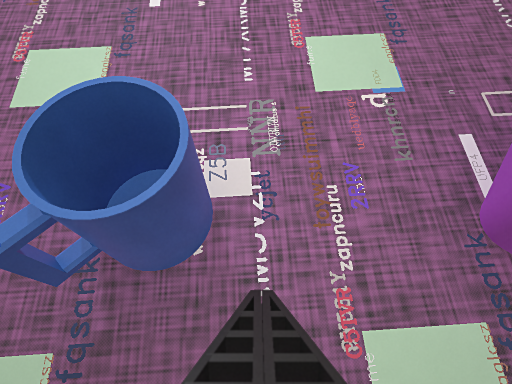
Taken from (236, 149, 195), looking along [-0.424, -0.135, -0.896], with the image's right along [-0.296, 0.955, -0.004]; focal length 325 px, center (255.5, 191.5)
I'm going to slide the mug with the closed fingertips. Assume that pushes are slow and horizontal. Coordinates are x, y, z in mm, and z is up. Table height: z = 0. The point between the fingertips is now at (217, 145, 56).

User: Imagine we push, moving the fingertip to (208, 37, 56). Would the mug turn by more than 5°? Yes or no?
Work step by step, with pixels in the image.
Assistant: The push goes from (261, 300) to (44, 210).
In the image, it goes mostly left.
The center of mass is at (129, 197). Projected to the push's height, it's at (115, 179).
The push's line passes below the center of mass.
Pushing left, below the center of mass, turns it clockwise.
Answer: Yes

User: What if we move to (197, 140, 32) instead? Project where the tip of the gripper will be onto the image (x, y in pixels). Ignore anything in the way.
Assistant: (263, 265)

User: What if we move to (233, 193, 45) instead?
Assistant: (364, 382)
